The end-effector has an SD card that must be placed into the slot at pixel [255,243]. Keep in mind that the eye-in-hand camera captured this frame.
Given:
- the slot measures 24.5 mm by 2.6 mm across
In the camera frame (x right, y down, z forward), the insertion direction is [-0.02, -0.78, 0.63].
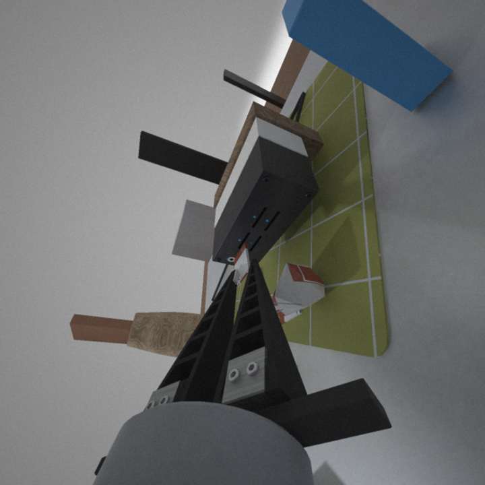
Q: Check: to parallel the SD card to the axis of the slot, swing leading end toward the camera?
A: yes
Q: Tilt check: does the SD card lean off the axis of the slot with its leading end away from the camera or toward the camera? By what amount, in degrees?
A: 9.1° away
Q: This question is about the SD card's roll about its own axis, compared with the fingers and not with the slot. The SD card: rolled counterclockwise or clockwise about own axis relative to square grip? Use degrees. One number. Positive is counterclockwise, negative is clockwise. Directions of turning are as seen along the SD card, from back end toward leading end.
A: 30.3
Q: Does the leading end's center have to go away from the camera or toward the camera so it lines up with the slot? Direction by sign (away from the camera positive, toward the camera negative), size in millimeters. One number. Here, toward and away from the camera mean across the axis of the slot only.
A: -6
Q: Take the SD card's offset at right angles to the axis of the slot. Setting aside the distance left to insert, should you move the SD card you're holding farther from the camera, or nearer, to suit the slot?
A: Nearer
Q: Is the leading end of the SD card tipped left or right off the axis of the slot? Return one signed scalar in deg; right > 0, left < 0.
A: -4.4
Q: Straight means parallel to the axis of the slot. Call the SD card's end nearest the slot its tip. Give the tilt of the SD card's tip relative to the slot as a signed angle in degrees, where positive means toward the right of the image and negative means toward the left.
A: -4.4°
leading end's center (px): [240, 251]
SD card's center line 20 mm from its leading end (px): [241, 267]
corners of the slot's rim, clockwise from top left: [259, 235], [262, 236], [251, 251], [248, 251]
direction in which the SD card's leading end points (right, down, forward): [-0.09, -0.66, 0.74]
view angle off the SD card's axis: 44.2°
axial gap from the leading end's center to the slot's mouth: 4 mm
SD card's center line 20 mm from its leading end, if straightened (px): [240, 269]
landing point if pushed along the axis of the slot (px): [240, 248]
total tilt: 10.1°
